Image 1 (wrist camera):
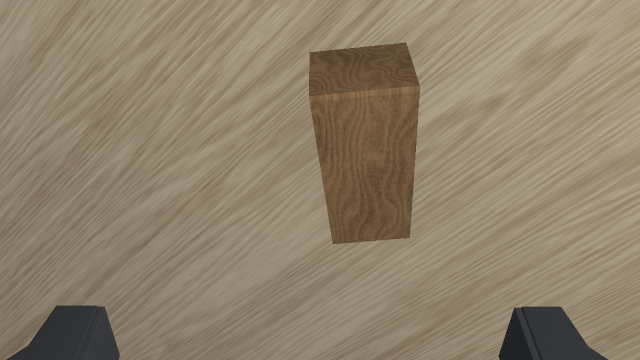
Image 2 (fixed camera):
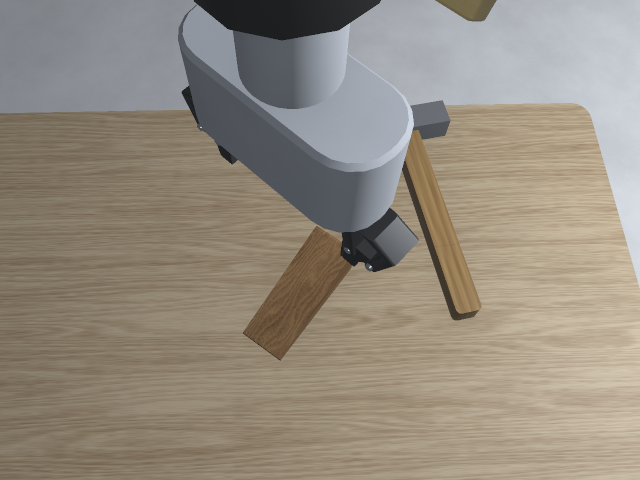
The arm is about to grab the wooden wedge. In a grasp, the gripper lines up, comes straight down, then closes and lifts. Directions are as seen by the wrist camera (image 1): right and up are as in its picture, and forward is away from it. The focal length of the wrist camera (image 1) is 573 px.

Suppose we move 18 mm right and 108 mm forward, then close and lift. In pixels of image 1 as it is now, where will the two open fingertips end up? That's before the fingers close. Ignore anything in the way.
(250, 262) and (464, 263)

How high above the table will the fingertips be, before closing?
13 mm

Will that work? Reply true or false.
false
